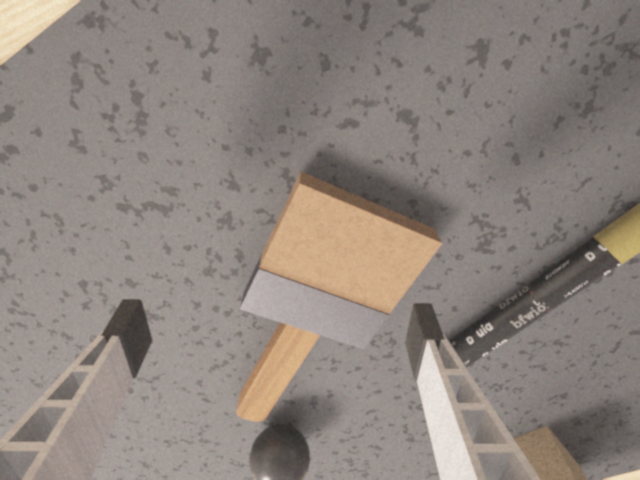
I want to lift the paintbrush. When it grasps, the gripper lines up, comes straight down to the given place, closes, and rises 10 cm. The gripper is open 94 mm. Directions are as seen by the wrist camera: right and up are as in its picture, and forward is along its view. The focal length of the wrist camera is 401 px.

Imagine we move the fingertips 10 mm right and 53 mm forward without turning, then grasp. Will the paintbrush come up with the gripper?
Yes
